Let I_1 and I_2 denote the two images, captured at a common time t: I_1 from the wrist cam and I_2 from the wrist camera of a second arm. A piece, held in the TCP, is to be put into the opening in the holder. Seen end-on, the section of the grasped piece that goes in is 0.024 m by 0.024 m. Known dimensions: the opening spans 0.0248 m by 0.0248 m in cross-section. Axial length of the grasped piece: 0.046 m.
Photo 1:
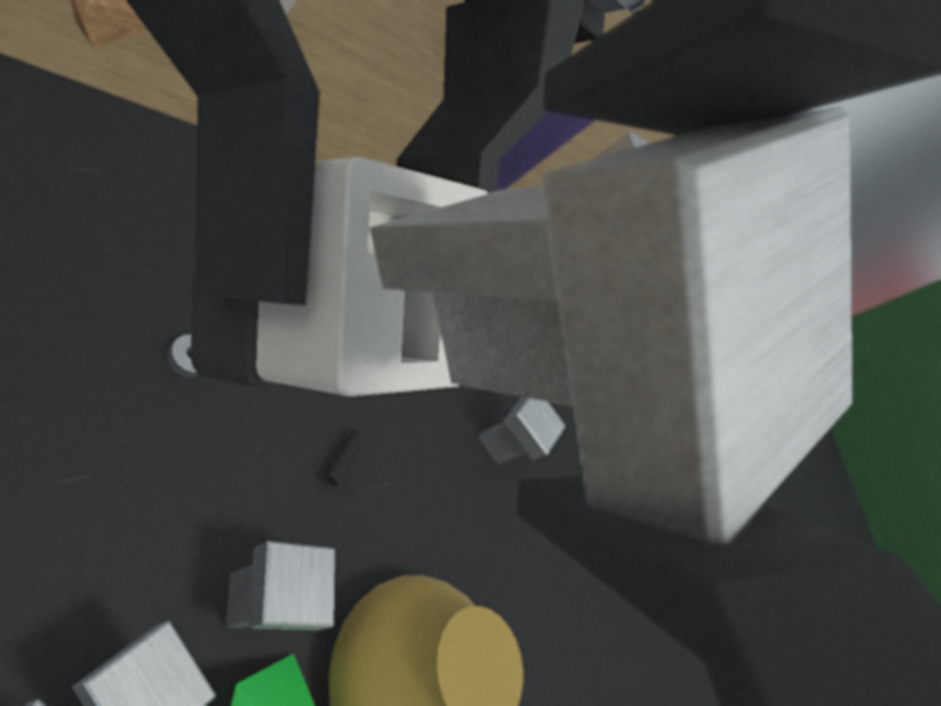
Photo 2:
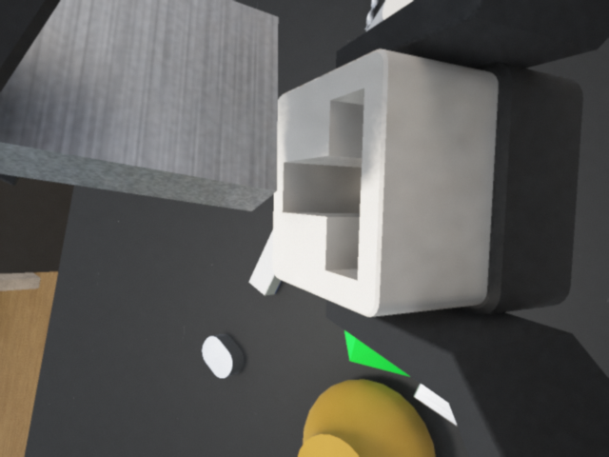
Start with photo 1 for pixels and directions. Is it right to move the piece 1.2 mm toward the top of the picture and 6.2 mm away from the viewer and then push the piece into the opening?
Not yet. Tilt the piece's back end 7° away from the viewer, pivoting on its tip. Turn it 19° clockwise, as seen from its back end. Then make that move, and guide it straight in.
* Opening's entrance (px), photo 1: [424, 283]
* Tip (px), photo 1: [455, 293]
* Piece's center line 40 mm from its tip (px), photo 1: [731, 309]
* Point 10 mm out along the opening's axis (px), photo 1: [475, 285]
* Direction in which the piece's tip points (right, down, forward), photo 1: [-0.70, -0.10, 0.71]
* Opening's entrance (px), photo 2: [315, 186]
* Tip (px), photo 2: [243, 140]
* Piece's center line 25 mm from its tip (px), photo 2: [44, 96]
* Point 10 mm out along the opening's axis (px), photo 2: [254, 184]
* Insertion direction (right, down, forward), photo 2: [0.89, 0.00, 0.45]
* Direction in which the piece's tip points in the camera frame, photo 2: [0.89, 0.12, 0.45]
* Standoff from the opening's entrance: 11.4 mm
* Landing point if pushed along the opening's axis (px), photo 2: [313, 146]
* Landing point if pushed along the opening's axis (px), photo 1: [396, 290]
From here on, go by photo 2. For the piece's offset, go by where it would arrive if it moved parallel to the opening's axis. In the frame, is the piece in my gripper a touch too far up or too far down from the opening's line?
up
